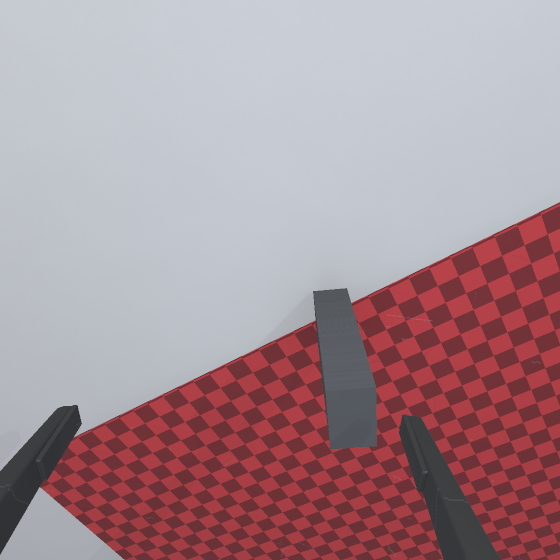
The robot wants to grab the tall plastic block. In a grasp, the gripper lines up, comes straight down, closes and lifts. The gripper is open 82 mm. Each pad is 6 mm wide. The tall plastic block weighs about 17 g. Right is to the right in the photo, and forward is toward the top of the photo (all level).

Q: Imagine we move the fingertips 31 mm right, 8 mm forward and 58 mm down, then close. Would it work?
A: No

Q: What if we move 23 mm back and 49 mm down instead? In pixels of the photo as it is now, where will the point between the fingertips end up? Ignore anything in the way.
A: (255, 372)
